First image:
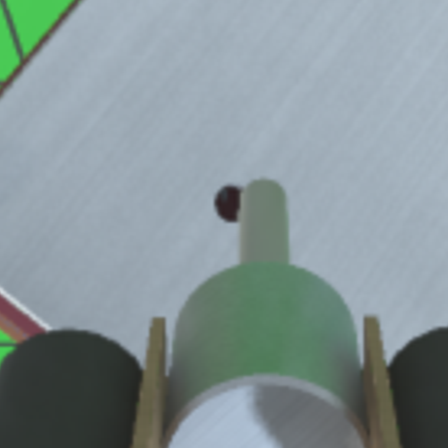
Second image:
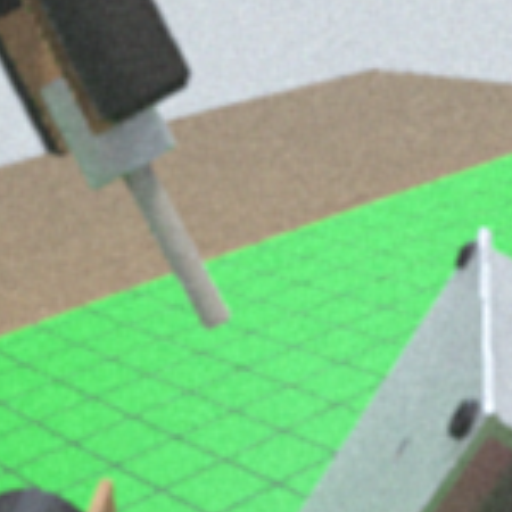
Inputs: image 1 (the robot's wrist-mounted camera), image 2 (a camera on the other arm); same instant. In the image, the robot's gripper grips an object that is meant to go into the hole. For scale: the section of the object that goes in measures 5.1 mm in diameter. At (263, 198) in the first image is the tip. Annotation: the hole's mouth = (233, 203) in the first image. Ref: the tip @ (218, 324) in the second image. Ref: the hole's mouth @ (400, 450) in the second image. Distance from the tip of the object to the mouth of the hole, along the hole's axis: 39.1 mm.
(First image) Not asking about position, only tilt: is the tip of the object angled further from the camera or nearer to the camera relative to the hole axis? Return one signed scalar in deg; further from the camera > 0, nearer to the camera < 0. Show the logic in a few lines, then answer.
Tip at (263, 198)
30 mm back along its center line: (265, 343)
If it were straight, that would be at (374, 175)
The difference has a component of 121.1 px nearer to the camera
At about 10.86 px/mm, that's 121.1 / 10.86 = 11.2 mm
Its rear end leans asin(11.2 / 30) = 22° that way, so its tip points further from the camera
Answer: +22

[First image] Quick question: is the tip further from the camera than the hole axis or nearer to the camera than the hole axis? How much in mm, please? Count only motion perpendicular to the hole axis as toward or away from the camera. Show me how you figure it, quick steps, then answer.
The first image: tip at (263, 198), hole at (233, 203)
The second image: tip at (218, 324), hole at (400, 450)
Let g be the gap along the axis, d the offset away from the first image's camera, and s the offset downward in the first image
s ≈ 0.2 mm
In the first image it looks 3.3 mm out along the axis: 0.3 g + 0.95 d = 3.3
In the second image it looks 36.8 mm out along the axis: 0.98 g + 0.18 d + 0.08 s = 36.8
Solving: g = 39.2 mm, d = -8.9 mm
Answer: Nearer, 8.9 mm
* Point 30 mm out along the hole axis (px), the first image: (309, 187)
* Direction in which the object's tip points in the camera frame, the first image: [-0.01, -0.36, 0.93]
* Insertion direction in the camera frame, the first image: [-0.32, 0.12, 0.94]
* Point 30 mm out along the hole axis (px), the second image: (252, 369)
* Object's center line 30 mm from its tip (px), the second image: (133, 166)
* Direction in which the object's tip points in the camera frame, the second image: [0.45, 0.87, 0.22]
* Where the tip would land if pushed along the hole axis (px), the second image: (419, 435)
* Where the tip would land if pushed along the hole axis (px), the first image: (171, 218)
